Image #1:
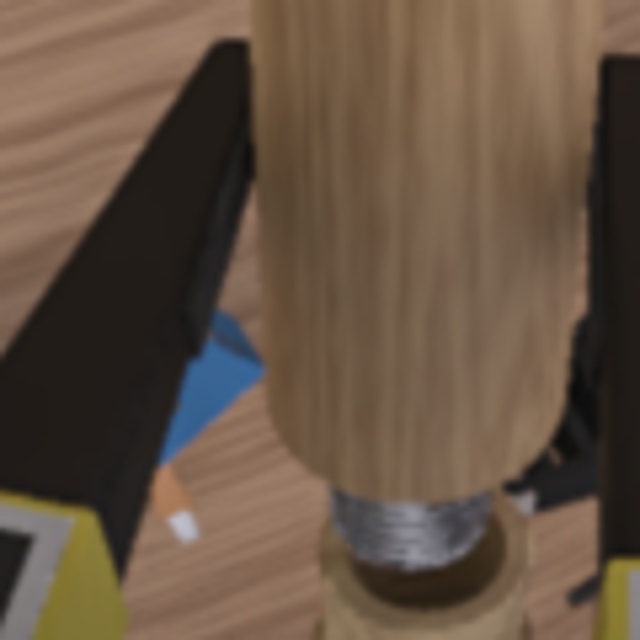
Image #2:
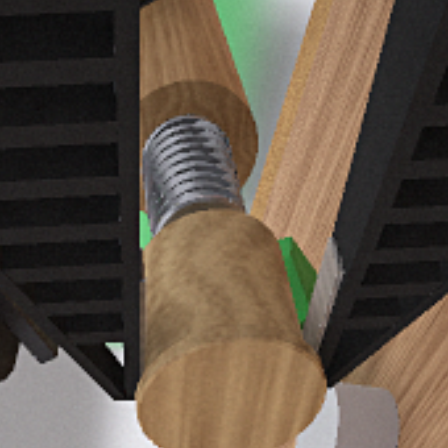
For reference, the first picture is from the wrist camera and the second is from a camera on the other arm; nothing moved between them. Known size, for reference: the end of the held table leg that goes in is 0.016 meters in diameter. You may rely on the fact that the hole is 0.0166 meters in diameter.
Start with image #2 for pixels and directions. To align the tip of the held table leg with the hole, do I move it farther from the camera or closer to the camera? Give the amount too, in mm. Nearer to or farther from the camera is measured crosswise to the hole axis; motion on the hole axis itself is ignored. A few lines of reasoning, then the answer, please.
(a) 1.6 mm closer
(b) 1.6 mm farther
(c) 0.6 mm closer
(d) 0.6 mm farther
Image #2: tip at [201, 241], hole at [208, 272]
Image #1: tip at [409, 507], hole at [425, 545]
Let g be the gap along the axis, d the offset away from image #2's camera, and s the offset to the right in image #2
s ≈ -0.2 mm
In image #2 it looks 4.7 mm out along the axis: 0.65 g - 0.76 d = 4.7
In image #1 it looks -1.6 mm across the axis (right is positive): -0.99 d - 0.16 s = -1.6
Solving: g = 9.2 mm, d = 1.6 mm
Final answer: a

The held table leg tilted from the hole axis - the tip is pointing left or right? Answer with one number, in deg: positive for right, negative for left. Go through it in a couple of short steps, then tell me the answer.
Tip at [201, 241]
50 mm back along its center line: [168, 71]
If it were straight, that would be at [173, 72]
The difference has a component of 5.1 px left
At about 5.24 px/mm, that's 5.1 / 5.24 = 1.0 mm
Its tail end leans asin(1.0 / 50) = 1° that way, so its tip points right
Final answer: 1

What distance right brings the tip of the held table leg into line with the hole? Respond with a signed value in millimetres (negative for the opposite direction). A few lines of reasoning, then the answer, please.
Tip at [201, 241], hole at [208, 272]
Gap along the axis ≈ 9.2 mm
Pushed straight in, it lands at [208, 281]
Its miss has a component of 1.6 px left
Scale that way ≈ 6.71 px/mm
Offset = 1.6 / 6.71 = 0.2 mm
Final answer: 0.2
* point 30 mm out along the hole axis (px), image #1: [430, 386]
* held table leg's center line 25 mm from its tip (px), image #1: [415, 367]
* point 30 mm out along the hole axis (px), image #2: [188, 153]
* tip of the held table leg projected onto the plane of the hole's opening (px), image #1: [409, 549]
